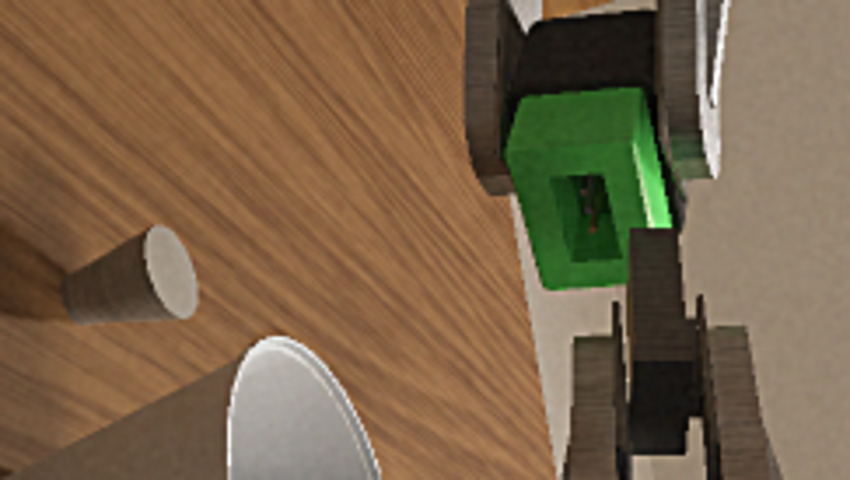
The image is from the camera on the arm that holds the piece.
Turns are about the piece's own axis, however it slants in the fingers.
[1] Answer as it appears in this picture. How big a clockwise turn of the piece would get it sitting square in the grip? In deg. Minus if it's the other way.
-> -6
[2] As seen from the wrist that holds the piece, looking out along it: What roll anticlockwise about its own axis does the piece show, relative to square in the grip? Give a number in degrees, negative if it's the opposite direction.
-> -6
